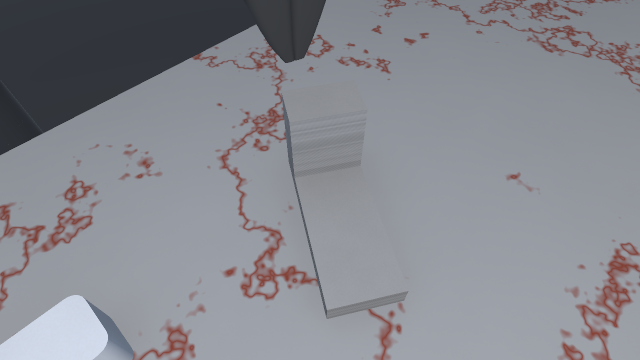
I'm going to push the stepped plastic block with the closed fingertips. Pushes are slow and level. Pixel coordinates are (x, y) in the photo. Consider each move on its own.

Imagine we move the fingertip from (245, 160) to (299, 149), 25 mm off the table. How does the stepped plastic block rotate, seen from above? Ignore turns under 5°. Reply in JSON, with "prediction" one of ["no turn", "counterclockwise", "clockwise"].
{"prediction": "clockwise"}

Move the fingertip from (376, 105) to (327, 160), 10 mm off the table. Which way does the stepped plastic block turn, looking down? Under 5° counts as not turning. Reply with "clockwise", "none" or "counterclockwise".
counterclockwise

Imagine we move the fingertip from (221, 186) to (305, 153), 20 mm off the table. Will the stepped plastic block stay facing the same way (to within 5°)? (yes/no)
no
